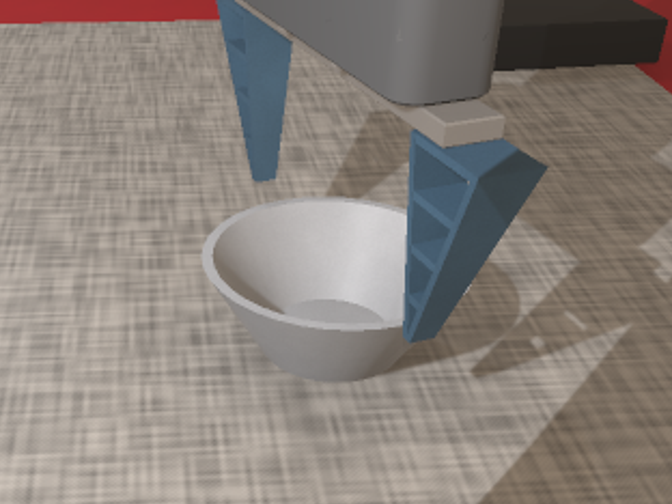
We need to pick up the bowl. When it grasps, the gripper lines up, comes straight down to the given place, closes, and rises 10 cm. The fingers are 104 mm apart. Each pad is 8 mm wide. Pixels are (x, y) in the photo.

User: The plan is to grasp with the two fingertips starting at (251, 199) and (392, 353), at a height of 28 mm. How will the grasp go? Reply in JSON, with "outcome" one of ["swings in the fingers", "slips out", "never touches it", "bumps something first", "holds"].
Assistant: {"outcome": "holds"}
